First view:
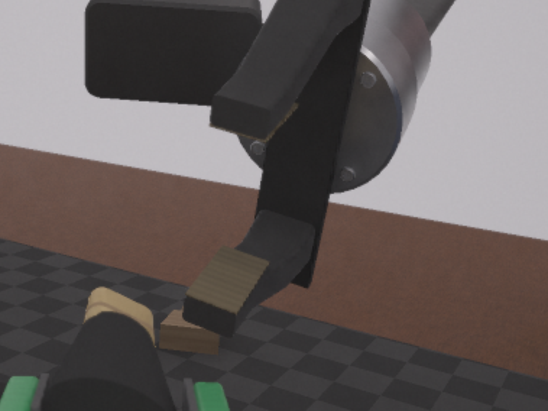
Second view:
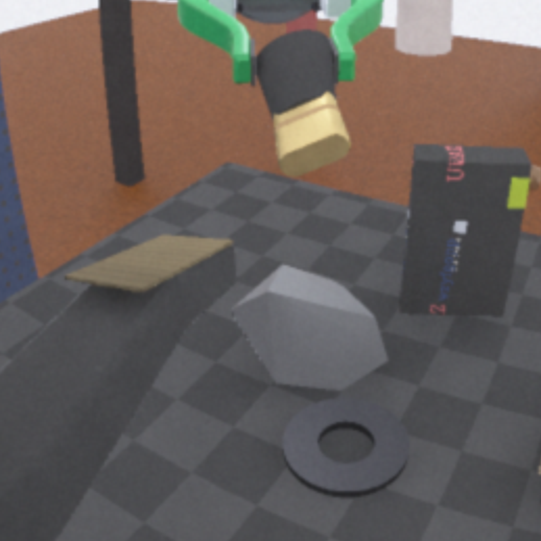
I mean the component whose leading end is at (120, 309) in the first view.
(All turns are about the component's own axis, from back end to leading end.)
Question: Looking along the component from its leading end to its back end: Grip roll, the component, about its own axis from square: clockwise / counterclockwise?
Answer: counterclockwise
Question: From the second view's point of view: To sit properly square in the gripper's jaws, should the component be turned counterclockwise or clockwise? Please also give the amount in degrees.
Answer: clockwise, 24°
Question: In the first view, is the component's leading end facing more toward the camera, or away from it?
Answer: away
